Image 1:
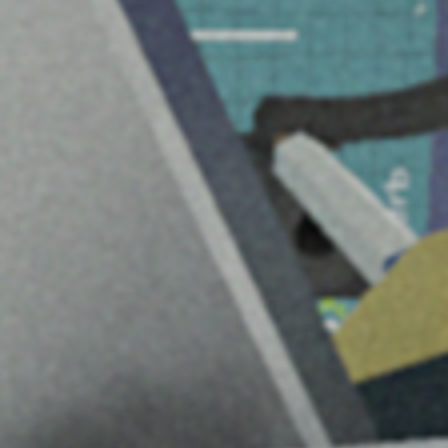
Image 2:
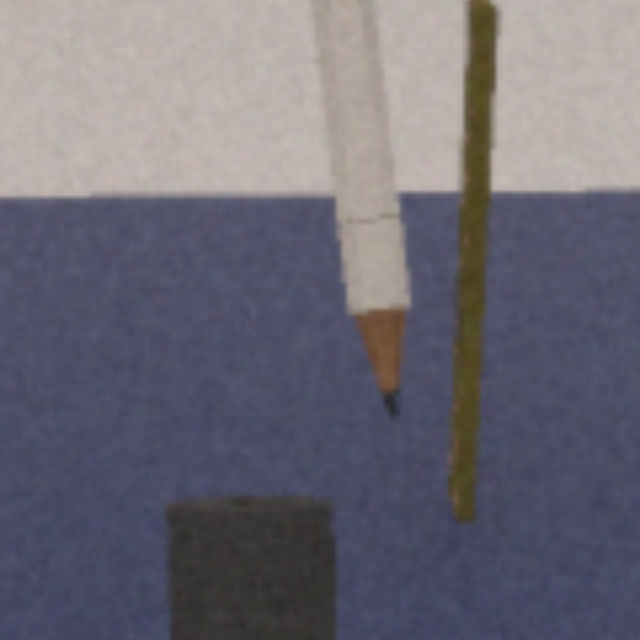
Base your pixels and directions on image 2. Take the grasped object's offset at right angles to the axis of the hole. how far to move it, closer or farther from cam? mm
closer, 9.9 mm
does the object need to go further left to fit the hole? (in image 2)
yes
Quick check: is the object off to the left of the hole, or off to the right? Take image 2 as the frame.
It's off to the right.
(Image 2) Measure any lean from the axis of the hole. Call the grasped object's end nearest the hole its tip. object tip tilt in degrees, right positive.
6
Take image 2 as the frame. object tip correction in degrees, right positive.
-6
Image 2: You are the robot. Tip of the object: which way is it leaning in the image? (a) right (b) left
a
